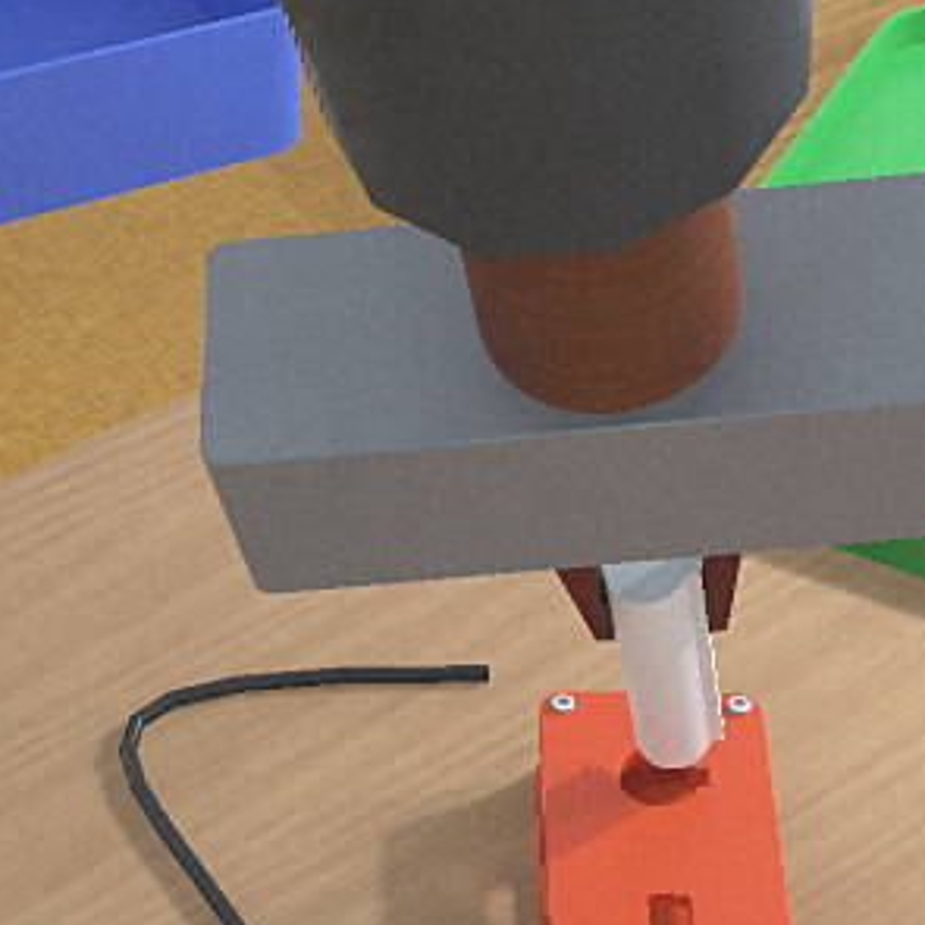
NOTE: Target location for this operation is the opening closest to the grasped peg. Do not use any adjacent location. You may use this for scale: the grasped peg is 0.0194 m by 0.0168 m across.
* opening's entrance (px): x=657, y=776
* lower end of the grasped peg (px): x=673, y=735
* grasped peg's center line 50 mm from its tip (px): x=654, y=625
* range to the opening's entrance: 64.0 cm
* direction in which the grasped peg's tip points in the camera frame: [0.12, 0.44, 0.89]
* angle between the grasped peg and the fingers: 0 degrees
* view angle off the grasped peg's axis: 28 degrees
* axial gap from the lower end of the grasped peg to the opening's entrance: 8.8 mm
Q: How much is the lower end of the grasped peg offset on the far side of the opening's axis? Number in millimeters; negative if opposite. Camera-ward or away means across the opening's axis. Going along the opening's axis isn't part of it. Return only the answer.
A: 4.6
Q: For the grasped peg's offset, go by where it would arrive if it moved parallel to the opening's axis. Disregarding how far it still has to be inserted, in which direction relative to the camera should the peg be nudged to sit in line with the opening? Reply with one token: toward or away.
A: toward
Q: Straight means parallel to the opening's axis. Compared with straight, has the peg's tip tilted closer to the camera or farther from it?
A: Farther from the camera.
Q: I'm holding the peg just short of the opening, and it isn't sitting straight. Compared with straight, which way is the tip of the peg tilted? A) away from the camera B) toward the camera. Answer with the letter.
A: A
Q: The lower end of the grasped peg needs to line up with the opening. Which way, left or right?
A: left
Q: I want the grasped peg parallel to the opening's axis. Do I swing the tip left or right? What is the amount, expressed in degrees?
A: left, 8 degrees
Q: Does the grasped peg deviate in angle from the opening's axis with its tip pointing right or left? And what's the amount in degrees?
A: right, 8 degrees
